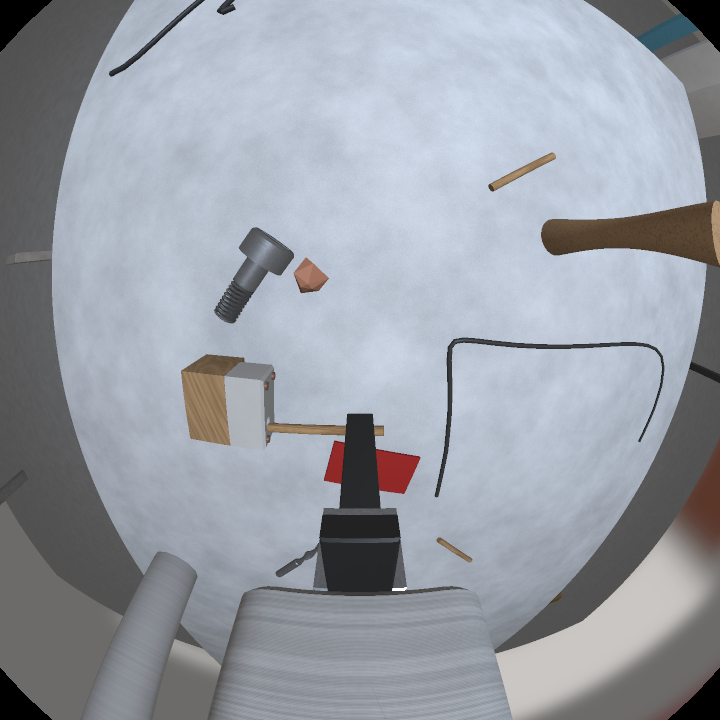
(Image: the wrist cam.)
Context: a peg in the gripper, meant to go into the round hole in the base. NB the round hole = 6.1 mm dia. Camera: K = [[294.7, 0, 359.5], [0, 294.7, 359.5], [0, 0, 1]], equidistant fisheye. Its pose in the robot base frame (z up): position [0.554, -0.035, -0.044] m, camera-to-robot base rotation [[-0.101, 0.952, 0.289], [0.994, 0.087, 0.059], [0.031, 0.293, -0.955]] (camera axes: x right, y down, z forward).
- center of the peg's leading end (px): [269, 427]
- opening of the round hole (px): [268, 422]
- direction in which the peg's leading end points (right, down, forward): [-0.99, 0.03, 0.16]
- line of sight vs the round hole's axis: 76.7°
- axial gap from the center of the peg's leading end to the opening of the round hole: 1.8 mm
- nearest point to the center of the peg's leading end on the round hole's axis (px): [270, 422]
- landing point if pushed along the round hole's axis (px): [266, 427]
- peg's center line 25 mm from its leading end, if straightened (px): [309, 431]
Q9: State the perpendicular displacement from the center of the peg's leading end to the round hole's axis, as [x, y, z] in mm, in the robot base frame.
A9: [-1.1, 0.0, -4.3]
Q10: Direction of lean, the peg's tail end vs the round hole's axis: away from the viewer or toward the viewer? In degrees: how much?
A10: 13.6° toward
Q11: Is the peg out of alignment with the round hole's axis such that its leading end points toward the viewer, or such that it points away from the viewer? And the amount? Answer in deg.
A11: 13.6° away
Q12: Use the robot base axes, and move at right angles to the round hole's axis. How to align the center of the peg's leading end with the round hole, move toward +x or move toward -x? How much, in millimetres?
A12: 1.1 mm -x
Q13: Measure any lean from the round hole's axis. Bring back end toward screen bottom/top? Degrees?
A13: Toward screen bottom, 3.3°
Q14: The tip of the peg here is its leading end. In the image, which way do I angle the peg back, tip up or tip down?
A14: Tip up
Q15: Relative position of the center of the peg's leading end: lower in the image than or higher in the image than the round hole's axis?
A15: lower
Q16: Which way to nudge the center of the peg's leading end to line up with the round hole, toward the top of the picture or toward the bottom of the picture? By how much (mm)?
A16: 3.2 mm up
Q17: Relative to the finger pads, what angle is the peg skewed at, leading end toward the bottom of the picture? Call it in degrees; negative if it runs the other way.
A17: 4.0
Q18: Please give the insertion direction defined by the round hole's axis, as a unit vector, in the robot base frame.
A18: [0.00, -1.00, 0.00]
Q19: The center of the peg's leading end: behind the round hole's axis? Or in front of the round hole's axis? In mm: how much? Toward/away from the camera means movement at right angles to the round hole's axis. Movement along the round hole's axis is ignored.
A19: Hard to tell from this view: somewhere between 11.0 mm in front and 1.0 mm behind. I'd look again from closer, or from another side.
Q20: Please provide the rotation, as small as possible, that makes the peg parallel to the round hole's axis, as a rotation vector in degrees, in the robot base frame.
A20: [-10, 0, -10]
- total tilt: 13.9°
